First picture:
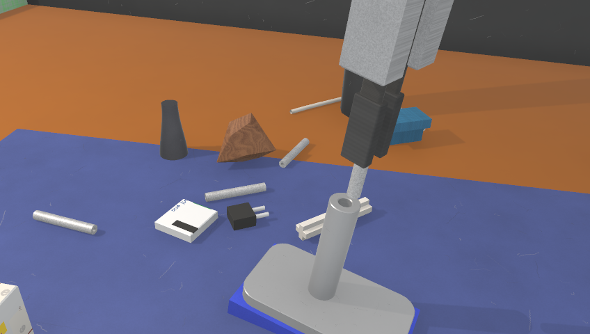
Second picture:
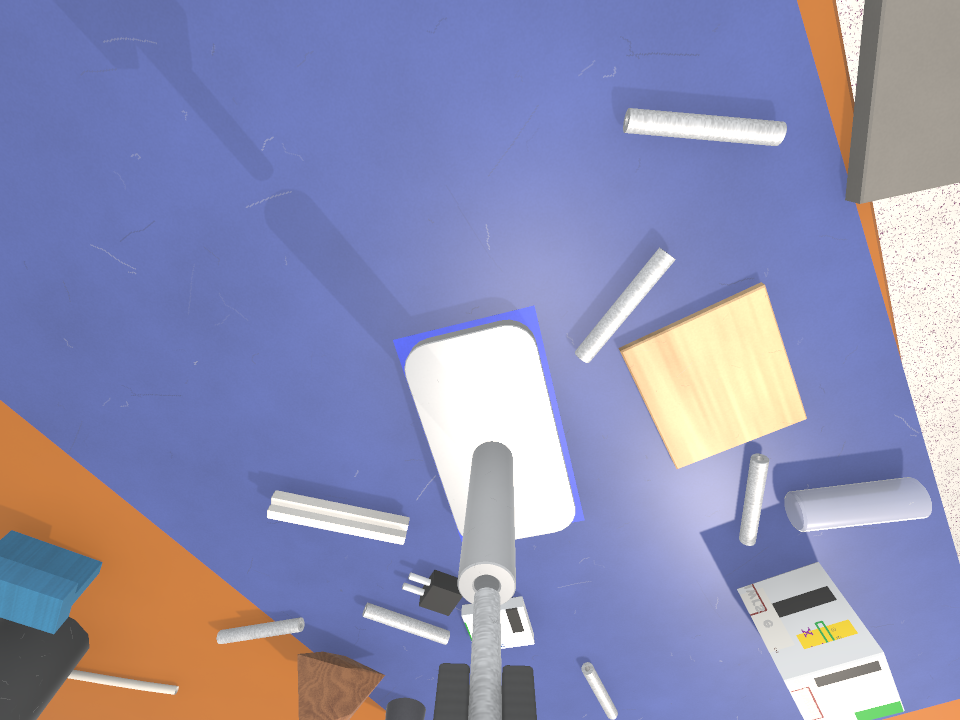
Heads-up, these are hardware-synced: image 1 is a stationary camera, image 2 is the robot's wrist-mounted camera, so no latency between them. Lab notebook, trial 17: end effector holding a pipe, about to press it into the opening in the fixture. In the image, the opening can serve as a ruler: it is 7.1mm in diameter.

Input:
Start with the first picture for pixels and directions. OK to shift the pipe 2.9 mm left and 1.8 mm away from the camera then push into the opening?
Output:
Yes. It's already straight, so go ahead.
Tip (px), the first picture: x=353, y=194
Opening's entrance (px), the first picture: x=345, y=202
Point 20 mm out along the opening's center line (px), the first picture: x=354, y=169
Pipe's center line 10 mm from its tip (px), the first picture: x=357, y=178
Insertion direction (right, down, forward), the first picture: [-0.15, 0.81, 0.56]
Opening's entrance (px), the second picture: x=486, y=586
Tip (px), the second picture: x=487, y=597
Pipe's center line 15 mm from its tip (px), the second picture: x=486, y=650
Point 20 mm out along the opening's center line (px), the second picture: x=483, y=652
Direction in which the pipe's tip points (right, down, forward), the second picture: [0.03, -0.35, 0.94]
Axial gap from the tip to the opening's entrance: 7.2 mm
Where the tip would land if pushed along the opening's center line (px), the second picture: x=488, y=576
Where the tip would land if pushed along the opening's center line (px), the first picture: x=350, y=205
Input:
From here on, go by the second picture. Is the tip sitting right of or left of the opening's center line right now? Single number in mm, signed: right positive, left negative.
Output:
0.3
